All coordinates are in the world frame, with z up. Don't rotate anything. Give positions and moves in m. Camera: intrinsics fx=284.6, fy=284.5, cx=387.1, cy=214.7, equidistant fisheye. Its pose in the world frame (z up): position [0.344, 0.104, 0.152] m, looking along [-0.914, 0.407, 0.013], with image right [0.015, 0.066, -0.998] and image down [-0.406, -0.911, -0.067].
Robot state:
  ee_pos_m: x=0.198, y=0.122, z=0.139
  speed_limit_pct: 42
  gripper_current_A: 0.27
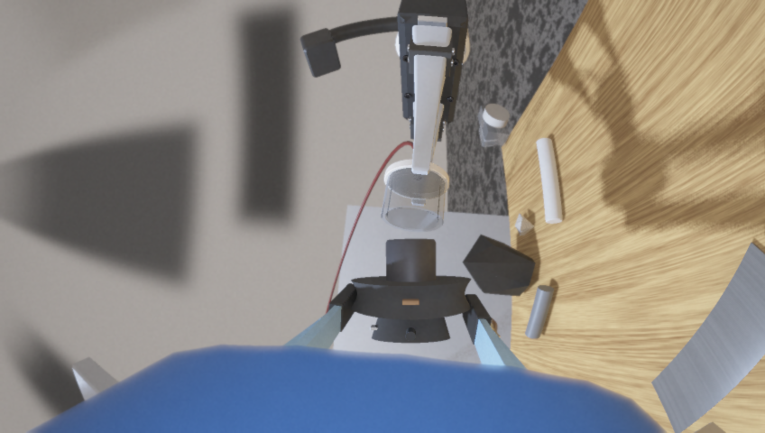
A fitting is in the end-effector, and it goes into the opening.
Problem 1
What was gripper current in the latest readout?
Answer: 0.27 A

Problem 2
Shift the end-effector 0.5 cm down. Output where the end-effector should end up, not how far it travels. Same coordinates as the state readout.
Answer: x=0.198, y=0.122, z=0.134

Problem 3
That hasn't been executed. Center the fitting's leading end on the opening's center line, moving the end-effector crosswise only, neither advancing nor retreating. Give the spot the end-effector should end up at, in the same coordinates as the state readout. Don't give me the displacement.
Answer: x=0.201, y=0.122, z=0.140
